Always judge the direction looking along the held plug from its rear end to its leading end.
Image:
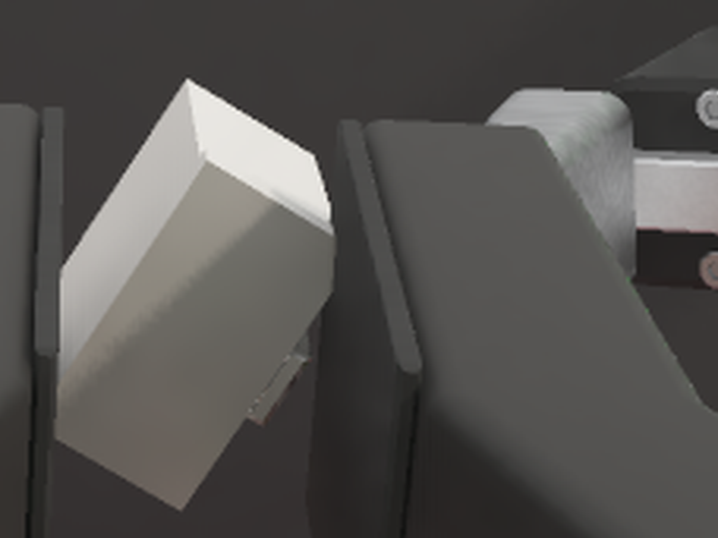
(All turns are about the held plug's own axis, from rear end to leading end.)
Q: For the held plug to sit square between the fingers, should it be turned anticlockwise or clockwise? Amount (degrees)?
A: anticlockwise, 29 degrees
